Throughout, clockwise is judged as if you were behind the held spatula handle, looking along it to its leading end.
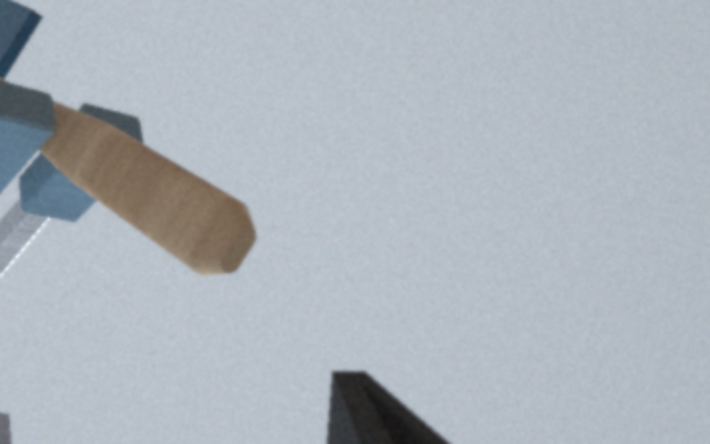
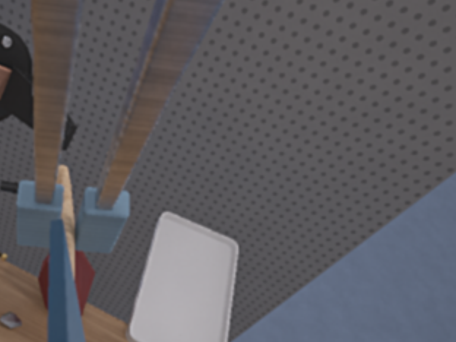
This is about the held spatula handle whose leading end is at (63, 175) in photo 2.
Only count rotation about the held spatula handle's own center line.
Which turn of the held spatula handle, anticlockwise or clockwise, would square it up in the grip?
Clockwise

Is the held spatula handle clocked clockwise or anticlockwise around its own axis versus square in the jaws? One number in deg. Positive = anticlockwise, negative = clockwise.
+16

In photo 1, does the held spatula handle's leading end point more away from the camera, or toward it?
Toward
